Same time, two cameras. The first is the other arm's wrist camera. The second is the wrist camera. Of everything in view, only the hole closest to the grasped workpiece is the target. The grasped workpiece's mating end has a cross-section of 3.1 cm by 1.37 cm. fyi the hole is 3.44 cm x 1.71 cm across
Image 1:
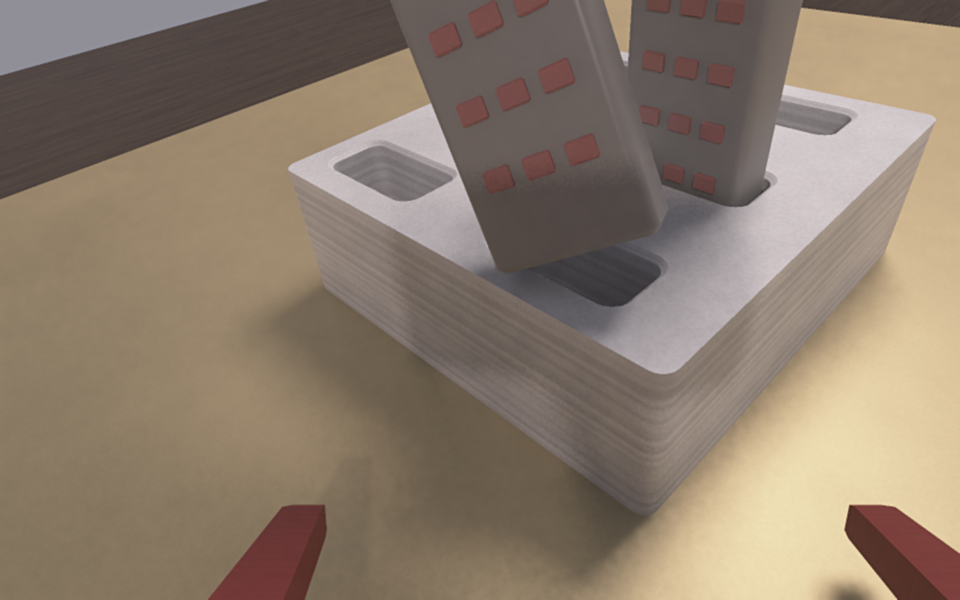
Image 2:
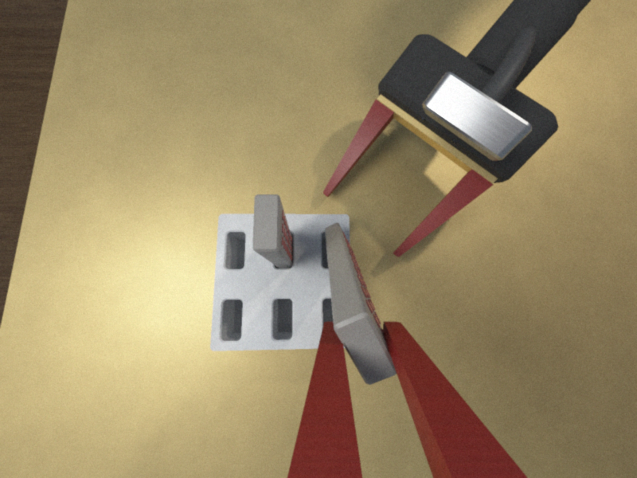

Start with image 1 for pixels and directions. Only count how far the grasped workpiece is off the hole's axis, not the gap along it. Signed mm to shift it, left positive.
2.1 mm
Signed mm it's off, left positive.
-2.1 mm
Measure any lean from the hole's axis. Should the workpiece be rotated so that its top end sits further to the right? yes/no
yes
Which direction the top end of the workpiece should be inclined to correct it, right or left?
It should be inclined to the right.
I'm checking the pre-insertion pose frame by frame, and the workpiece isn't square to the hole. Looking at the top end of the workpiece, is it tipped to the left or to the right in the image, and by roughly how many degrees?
To the left, about 20°
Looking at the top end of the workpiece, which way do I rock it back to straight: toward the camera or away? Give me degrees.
Toward the camera, 20°
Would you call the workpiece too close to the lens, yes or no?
Yes
